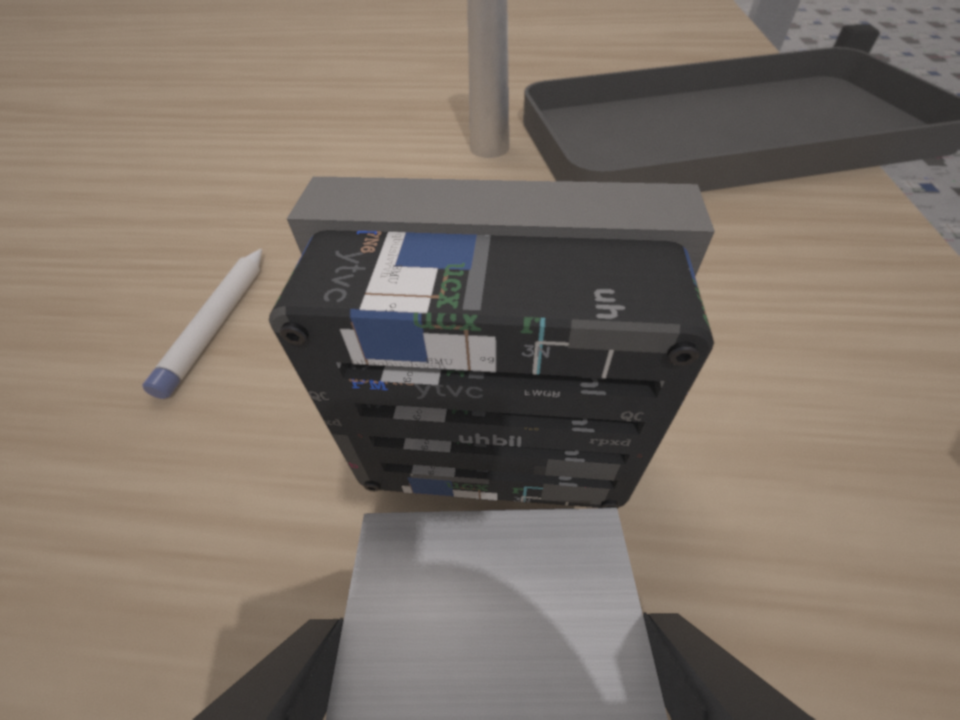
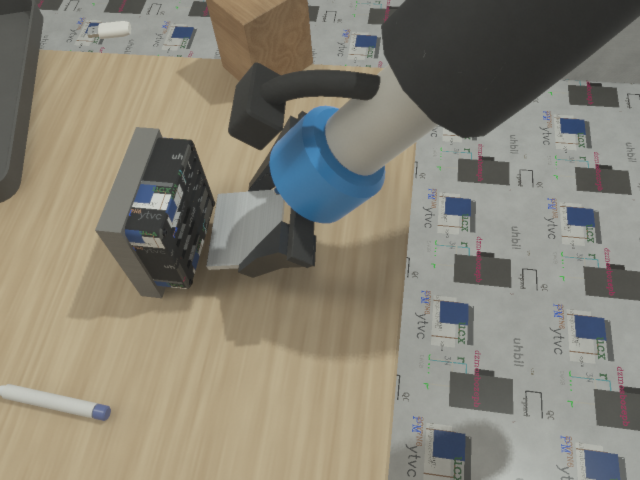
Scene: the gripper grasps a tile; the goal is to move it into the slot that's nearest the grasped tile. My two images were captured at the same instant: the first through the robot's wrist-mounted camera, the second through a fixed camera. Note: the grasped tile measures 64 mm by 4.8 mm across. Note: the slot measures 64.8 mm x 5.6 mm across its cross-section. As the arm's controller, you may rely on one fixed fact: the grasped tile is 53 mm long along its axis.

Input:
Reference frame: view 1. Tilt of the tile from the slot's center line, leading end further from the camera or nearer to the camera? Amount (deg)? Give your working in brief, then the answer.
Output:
If it were straight, the tile would be seen about 70° from end-on
It's seen about 63° from end-on
Its back end leans 70 - 63 = 7° nearer to the camera, so its leading end points further from the camera
Final answer: 7° further
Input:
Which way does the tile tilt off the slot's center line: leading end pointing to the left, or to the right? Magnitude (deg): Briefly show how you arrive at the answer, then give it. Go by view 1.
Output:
Leading end at (490, 514)
30 mm back along its center line: (493, 648)
If it were straight, that would be at (478, 651)
The difference has a component of 14.6 px to the right
At about 4.71 px/mm, that's 14.6 / 4.71 = 3.1 mm
Its back end leans asin(3.1 / 30) = 6° that way, so its leading end points to the left
Final answer: 6° left
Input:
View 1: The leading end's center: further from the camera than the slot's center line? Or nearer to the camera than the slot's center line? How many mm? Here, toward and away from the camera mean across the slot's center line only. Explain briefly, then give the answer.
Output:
View 1: leading end at (490, 514), slot at (496, 475)
View 2: leading end at (213, 230), slot at (198, 229)
Let g be the gap along the axis, d the offset away from view 1's camera, and s the offset to the right in view 1
s ≈ -0.8 mm
In view 1 it looks 9.8 mm out along the axis: 0.91 g + 0.42 d = 9.8
In view 2 it looks -0.5 mm across the axis (down is positive): 0.55 d - 0.84 s = -0.5
Solving: g = 11.8 mm, d = -2.1 mm
Final answer: 2.1 mm nearer
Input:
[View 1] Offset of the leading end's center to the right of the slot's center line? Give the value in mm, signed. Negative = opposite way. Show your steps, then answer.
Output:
Leading end at (490, 514), slot at (496, 475)
Gap along the axis ≈ 11.9 mm
Pushed straight in, it lands at (493, 472)
Its miss has a component of 3.0 px to the left
Scale that way ≈ 3.65 px/mm
Offset = 3.0 / 3.65 = 0.8 mm
Final answer: -0.8
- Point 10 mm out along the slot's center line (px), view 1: (493, 511)
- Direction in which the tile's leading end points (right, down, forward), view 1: [-0.01, -0.69, 0.72]
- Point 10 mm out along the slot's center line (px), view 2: (211, 231)
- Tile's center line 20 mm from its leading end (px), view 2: (239, 228)
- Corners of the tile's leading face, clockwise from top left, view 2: (217, 193), (219, 197), (208, 269), (206, 266)
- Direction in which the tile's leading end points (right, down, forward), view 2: [-0.98, 0.06, 0.18]
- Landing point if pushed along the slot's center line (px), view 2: (197, 229)
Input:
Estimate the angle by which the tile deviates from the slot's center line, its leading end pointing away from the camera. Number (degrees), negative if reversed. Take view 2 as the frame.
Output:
3
